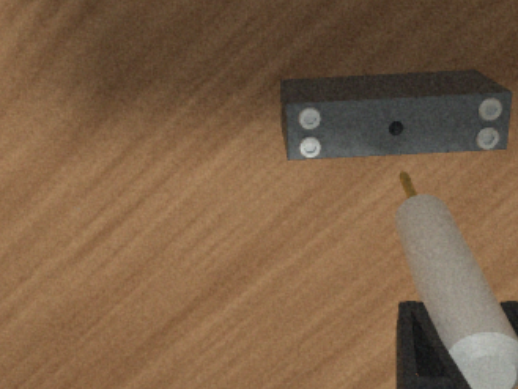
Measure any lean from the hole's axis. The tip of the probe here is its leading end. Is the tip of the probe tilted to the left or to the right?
The tip is tilted to the right.

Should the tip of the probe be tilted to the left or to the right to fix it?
The tip should be tilted to the left.

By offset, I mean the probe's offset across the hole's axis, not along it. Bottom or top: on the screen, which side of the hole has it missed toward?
bottom

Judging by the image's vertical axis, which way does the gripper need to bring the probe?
Up

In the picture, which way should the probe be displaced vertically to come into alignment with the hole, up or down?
Up
